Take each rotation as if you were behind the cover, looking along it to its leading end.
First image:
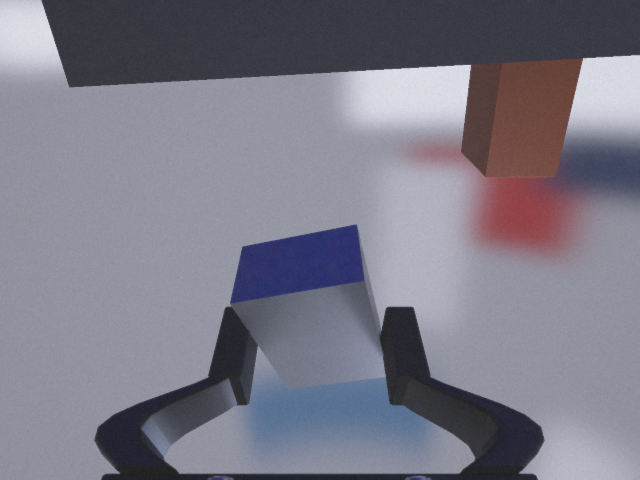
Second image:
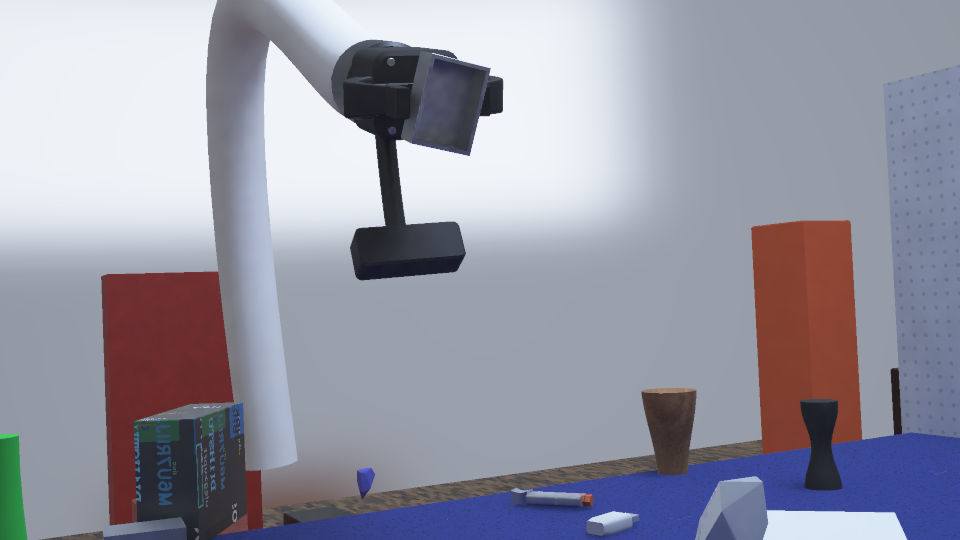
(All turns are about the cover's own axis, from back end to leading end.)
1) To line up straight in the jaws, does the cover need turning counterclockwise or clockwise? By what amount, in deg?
clockwise, 14°
